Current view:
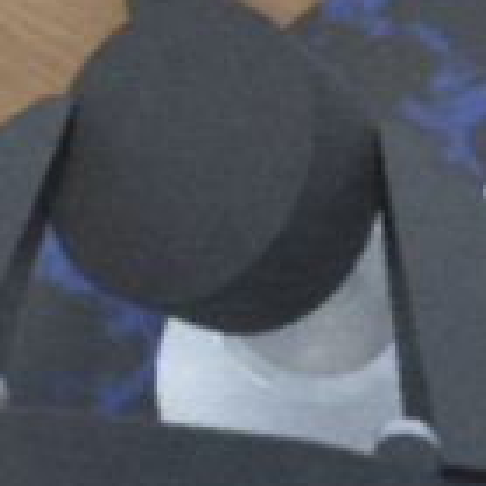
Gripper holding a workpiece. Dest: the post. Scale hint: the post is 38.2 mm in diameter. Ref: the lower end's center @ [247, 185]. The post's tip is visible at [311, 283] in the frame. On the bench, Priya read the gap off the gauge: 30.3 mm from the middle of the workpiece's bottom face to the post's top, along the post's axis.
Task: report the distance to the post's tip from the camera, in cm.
18.4 cm
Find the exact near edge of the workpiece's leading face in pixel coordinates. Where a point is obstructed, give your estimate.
[244, 336]
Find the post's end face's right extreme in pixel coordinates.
[421, 304]
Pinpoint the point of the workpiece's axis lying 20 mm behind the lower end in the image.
[177, 144]
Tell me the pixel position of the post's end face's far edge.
[321, 188]
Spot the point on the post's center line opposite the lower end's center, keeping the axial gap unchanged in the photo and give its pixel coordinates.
[328, 195]
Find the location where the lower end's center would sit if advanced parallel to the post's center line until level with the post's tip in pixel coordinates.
[240, 273]
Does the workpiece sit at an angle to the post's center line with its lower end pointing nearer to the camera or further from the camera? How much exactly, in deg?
Further, 17°
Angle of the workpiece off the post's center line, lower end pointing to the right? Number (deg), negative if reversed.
28
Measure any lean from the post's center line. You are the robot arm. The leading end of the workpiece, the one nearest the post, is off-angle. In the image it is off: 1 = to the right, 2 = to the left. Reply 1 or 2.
1
